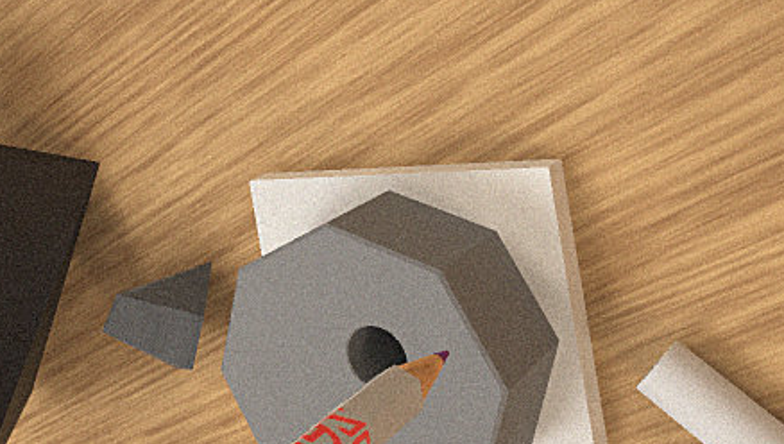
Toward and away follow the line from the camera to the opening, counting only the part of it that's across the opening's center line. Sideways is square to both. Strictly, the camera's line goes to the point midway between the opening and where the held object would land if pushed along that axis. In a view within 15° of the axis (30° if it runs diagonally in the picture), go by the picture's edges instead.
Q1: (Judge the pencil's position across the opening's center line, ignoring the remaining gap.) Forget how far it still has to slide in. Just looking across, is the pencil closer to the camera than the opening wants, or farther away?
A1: closer
